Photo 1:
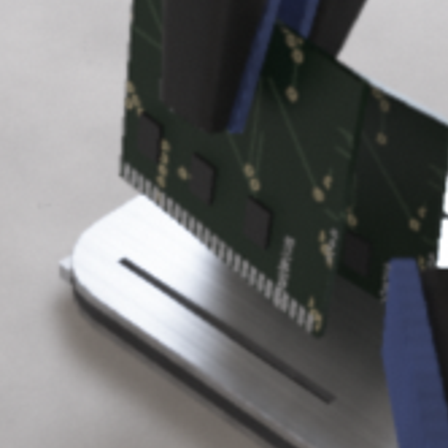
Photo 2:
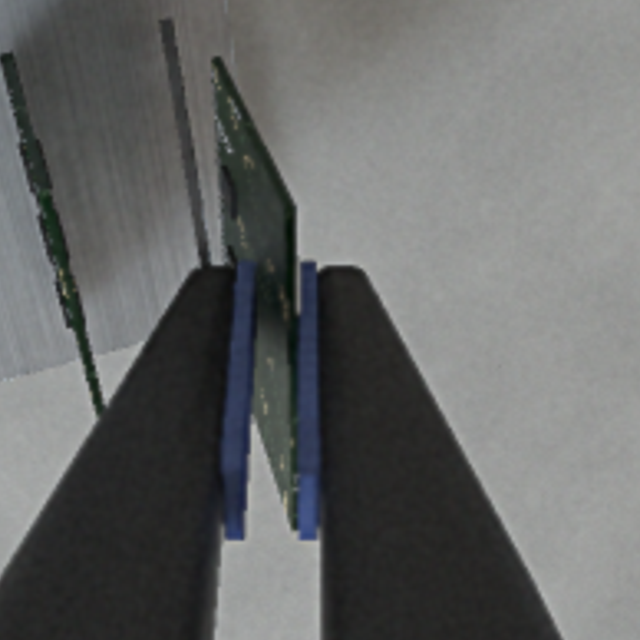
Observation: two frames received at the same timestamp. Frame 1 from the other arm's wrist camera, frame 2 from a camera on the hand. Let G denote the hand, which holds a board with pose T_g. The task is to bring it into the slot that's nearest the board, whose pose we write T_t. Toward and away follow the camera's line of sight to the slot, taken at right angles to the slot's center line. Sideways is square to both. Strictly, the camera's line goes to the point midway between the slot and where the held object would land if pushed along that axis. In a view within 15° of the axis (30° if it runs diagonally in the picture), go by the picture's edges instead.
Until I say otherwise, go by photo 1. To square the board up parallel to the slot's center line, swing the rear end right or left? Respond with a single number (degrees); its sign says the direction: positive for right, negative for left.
-5
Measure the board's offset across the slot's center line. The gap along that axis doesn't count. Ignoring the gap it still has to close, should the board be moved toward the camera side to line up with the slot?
No
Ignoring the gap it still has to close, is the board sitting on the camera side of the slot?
Yes
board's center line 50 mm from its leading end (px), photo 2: (294, 384)
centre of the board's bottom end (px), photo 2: (224, 206)
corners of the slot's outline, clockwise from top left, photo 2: (158, 20), (172, 17), (214, 277), (202, 280)
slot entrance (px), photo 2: (188, 158)
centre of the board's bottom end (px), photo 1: (216, 252)
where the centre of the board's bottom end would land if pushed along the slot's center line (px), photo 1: (216, 331)
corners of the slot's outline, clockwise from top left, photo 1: (115, 261), (124, 255), (337, 397), (328, 404)
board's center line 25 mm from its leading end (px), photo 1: (231, 134)
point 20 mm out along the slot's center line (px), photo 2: (217, 215)
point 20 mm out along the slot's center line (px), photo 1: (222, 240)
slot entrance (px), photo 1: (221, 326)
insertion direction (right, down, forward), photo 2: [-0.31, -0.55, 0.77]
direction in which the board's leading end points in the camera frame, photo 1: [-0.07, 0.75, 0.66]
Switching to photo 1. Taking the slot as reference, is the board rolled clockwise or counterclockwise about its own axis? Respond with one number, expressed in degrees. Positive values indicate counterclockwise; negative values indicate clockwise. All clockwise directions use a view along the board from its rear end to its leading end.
-5
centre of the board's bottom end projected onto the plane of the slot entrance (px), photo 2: (197, 155)
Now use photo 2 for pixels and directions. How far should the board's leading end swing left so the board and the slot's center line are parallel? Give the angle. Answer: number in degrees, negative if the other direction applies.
3
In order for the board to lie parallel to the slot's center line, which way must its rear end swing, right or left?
right
